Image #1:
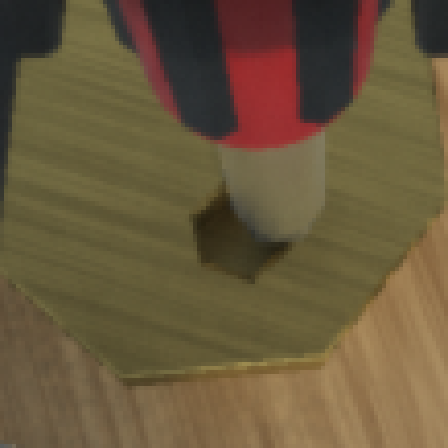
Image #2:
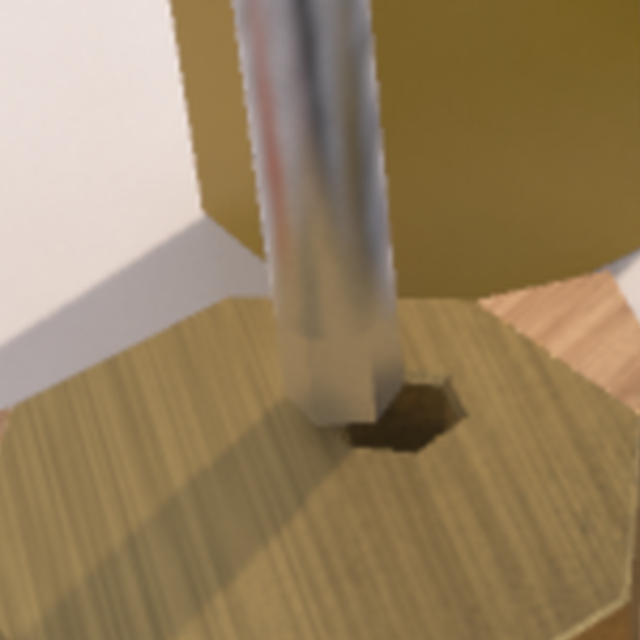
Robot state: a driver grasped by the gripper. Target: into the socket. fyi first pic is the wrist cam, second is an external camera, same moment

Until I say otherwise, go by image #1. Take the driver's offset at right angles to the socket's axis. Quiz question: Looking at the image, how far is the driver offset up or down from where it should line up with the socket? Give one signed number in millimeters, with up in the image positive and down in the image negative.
+2.6 mm
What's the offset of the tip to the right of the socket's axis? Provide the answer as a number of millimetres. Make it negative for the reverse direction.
4.1
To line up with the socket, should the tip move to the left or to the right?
Left
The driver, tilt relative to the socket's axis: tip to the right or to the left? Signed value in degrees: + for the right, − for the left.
2.3
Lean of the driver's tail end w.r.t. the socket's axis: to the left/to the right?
Left
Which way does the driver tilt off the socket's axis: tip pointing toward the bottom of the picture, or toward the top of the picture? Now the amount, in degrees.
0.7 deg down
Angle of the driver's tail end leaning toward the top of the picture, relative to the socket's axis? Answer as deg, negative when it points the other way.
0.7
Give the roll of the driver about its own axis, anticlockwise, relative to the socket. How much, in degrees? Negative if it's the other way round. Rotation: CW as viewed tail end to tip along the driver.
17.1
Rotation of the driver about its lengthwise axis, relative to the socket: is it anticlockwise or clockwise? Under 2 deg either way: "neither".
Anticlockwise
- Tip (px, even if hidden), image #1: [278, 203]
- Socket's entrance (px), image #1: [241, 228]
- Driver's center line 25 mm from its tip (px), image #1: [273, 162]
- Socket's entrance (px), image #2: [397, 409]
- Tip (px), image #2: [344, 394]
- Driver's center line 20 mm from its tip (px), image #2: [323, 200]
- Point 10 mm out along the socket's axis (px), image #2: [387, 312]
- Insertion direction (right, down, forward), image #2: [0.03, 0.78, 0.63]
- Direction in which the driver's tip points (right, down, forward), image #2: [0.02, 0.75, 0.66]
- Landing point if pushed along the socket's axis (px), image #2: [345, 397]
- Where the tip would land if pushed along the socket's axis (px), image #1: [278, 204]
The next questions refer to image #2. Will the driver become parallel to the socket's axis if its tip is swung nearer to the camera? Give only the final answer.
Yes
